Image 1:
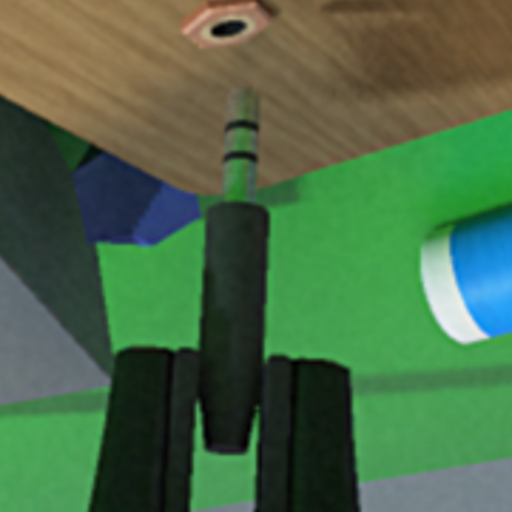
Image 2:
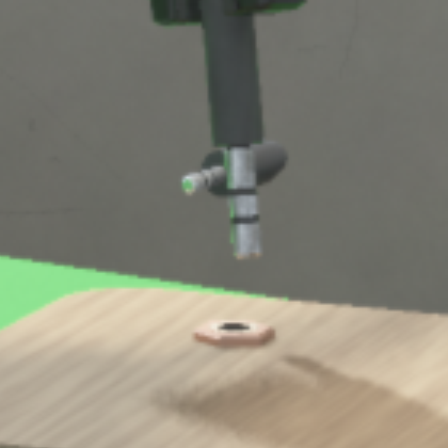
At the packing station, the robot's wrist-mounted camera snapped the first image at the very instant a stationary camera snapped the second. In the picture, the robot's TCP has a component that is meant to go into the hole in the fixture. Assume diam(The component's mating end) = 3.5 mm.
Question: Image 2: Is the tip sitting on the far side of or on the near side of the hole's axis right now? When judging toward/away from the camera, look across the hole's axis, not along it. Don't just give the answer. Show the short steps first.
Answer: Image 2: tip at [248, 257], hole at [234, 327]
Image 1: tip at [244, 91], hole at [228, 28]
Let g be the gap along the axis, d the offset away from image 2's camera, and s the offset to the right in image 2
s ≈ 1.7 mm
In image 2 it looks 8.6 mm out along the axis: 0.97 g + 0.23 d = 8.6
In image 1 it looks 0.4 mm across the axis (right is positive): -0.64 d + 0.77 s = 0.4
Solving: g = 8.5 mm, d = 1.4 mm
Answer: Far side

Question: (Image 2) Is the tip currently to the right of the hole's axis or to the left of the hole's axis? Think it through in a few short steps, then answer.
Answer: Tip at [248, 257], hole at [234, 327]
Gap along the axis ≈ 8.5 mm
Pushed straight in, it lands at [247, 325]
Its miss has a component of 13.4 px right
Scale that way ≈ 8.09 px/mm
Offset = 13.4 / 8.09 = 1.7 mm
Answer: Right

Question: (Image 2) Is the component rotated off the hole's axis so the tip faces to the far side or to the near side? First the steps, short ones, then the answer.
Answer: If it were straight, the component would be seen about 78° from end-on
It's seen about 90° from end-on
Its back end leans 90 - 78 = 12° to the far side, so its tip points to the near side
Answer: Near side

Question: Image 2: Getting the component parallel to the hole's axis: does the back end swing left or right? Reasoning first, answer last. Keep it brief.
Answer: Tip at [248, 257]
20 mm back along its center line: [234, 96]
If it were straight, that would be at [249, 98]
The difference has a component of 15.2 px left
At about 8.14 px/mm, that's 15.2 / 8.14 = 1.9 mm
Its back end leans asin(1.9 / 20) = 5° that way, so its tip points right
Answer: Right
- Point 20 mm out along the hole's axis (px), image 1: [260, 199]
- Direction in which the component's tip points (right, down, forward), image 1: [0.09, -0.94, 0.33]
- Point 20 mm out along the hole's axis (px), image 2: [235, 168]
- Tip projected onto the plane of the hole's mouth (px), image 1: [230, 19]
